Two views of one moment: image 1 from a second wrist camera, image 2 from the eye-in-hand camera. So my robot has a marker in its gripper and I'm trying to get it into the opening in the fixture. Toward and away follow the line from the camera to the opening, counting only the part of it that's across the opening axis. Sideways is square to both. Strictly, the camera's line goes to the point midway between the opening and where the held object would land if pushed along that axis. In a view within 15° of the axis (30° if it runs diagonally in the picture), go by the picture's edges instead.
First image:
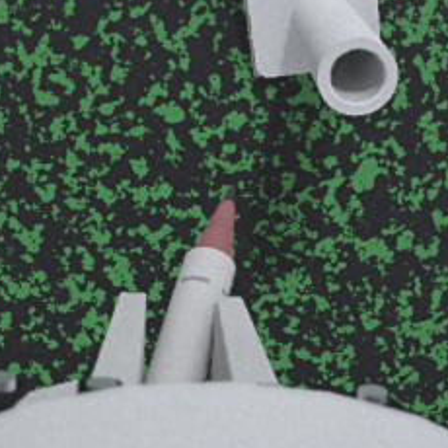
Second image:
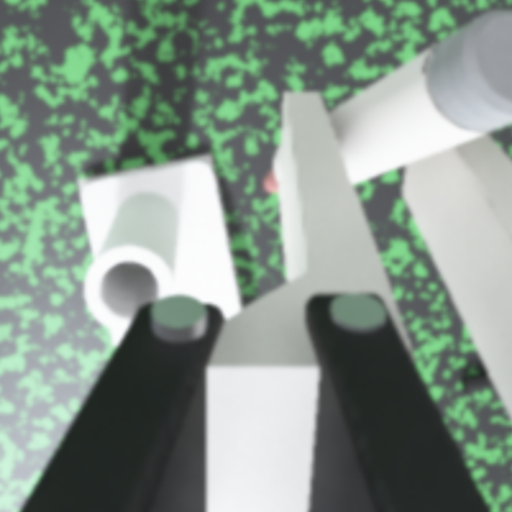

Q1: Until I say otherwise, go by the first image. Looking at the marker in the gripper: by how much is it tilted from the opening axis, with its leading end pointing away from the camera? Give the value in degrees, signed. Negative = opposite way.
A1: -15
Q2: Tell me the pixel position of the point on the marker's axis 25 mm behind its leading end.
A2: (210,262)
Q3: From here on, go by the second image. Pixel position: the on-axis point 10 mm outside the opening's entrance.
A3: (125,305)
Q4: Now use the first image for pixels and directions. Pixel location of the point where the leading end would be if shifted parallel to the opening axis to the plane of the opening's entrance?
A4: (230,168)
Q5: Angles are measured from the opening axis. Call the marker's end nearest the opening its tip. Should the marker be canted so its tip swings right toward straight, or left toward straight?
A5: Left
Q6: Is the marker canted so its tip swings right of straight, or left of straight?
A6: Right
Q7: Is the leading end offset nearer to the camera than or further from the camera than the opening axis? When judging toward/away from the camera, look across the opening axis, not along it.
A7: further
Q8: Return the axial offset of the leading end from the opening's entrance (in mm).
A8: 10.9 mm
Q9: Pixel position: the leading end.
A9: (233,186)
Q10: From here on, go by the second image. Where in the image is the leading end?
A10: (263,187)
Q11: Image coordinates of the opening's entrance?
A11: (129,289)
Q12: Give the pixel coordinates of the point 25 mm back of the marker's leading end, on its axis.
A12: (303,167)
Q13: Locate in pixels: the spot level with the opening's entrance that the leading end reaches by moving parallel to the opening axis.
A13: (259,177)
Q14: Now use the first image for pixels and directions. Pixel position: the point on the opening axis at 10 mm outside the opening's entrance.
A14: (366,89)
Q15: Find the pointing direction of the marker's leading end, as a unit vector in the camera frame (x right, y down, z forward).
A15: [0.25, -0.72, 0.64]
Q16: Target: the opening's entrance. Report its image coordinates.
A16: (358,76)
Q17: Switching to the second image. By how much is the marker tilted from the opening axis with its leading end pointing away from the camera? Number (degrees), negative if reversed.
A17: 23
